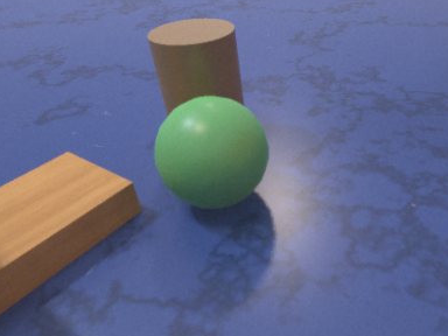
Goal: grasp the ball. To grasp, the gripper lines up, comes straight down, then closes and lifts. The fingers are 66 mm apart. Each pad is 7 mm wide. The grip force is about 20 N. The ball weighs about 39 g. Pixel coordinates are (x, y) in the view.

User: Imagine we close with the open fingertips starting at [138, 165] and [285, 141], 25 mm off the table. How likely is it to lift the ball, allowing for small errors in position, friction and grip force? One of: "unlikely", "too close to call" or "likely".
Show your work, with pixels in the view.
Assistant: Way in: clear.
The fingers overlap it by 25 mm from their tips.
Width at the pads: 49 mm
Once gripped, the pads press on it head-on.
Weight: about 39 g
Center of mass: [213, 152], 0 mm horizontally from the middle of where it's gripped
The pads can hold that.
Answer: likely
